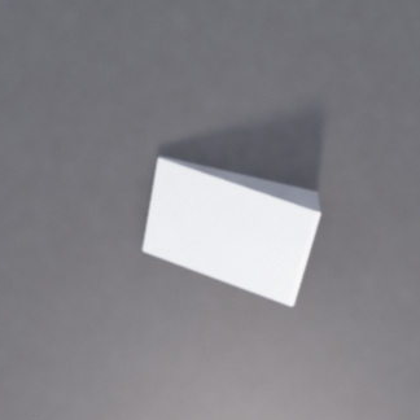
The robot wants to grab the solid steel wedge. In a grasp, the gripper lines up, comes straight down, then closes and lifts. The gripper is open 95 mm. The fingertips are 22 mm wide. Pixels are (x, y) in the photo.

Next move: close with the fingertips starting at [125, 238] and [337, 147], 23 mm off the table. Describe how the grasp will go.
The fingers miss it, and close on air.
